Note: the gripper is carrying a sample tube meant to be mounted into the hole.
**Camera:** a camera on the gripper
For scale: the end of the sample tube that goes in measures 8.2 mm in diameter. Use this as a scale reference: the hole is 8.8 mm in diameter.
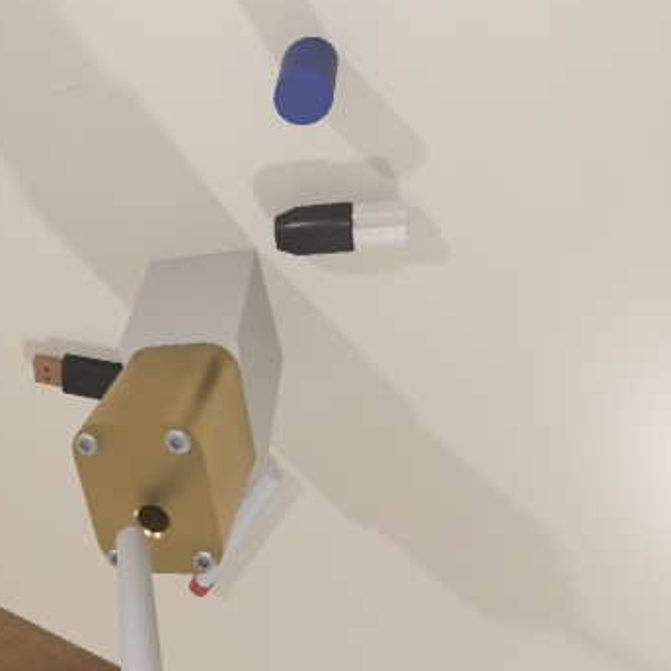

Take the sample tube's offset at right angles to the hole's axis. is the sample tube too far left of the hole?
yes

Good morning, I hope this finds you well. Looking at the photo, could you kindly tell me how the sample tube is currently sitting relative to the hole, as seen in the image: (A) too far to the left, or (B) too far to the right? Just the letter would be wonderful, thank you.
A

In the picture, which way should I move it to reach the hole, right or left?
right

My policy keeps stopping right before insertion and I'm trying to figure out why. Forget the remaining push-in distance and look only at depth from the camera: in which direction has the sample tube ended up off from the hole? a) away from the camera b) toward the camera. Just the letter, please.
a

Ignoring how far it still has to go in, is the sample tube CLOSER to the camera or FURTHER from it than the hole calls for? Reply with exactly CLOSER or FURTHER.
FURTHER

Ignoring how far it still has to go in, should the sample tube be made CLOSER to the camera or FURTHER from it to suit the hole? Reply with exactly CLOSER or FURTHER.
CLOSER

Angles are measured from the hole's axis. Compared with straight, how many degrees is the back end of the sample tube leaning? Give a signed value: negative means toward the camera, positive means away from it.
-16°

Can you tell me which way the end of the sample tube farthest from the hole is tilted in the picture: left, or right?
Right

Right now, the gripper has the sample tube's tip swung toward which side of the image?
Left
